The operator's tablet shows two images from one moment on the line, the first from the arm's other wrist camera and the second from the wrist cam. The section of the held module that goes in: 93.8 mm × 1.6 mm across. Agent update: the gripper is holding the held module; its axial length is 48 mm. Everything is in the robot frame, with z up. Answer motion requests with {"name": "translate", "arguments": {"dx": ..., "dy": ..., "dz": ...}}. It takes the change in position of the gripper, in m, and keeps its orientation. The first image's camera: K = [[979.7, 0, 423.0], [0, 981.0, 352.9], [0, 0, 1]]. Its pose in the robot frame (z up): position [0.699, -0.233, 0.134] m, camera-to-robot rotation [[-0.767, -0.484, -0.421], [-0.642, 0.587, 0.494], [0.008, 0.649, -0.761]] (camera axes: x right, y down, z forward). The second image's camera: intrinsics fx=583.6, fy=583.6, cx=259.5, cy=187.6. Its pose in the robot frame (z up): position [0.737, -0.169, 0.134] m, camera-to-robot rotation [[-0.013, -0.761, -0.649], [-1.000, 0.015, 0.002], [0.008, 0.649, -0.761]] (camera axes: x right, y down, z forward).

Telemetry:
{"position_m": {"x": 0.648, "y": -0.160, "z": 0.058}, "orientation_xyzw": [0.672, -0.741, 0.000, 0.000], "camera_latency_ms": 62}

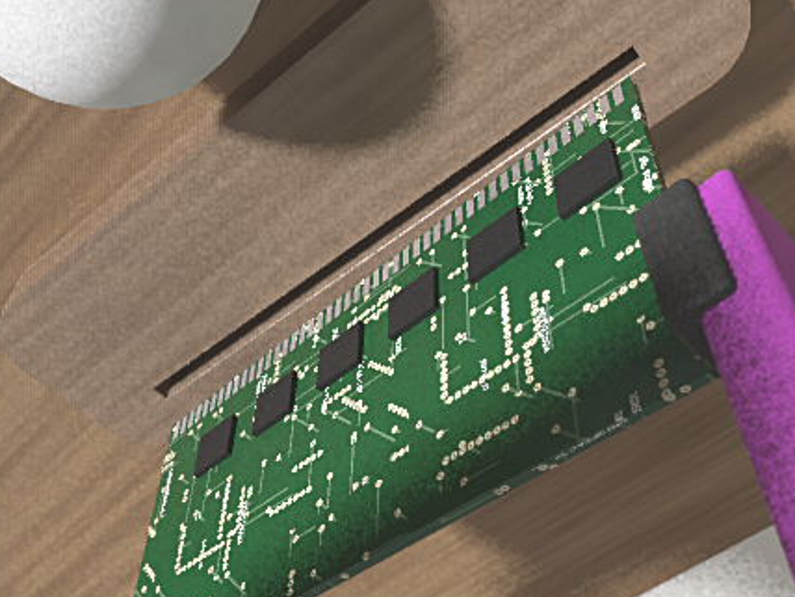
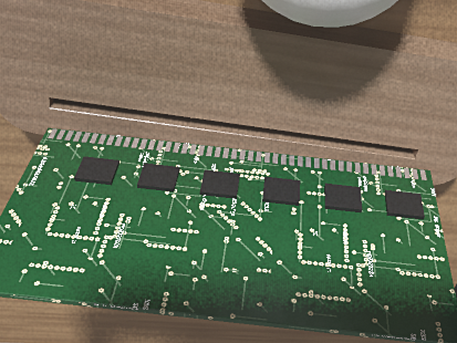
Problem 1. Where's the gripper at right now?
{"x": 0.648, "y": -0.160, "z": 0.058}
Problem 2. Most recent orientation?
[0.672, -0.741, 0.000, 0.000]
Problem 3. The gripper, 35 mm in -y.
{"name": "translate", "arguments": {"dx": 0.000, "dy": -0.035, "dz": 0.000}}
